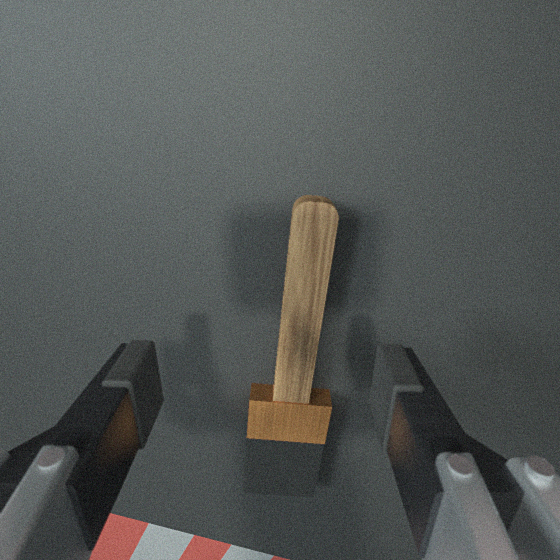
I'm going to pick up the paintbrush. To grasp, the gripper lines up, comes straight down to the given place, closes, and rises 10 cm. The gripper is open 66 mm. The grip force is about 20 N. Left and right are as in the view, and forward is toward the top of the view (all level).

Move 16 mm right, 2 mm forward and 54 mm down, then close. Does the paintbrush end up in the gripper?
Yes.

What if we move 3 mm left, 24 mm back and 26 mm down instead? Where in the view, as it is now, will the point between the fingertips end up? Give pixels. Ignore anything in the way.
(261, 380)

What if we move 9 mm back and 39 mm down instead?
(271, 329)

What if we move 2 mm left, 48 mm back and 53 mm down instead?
(267, 380)
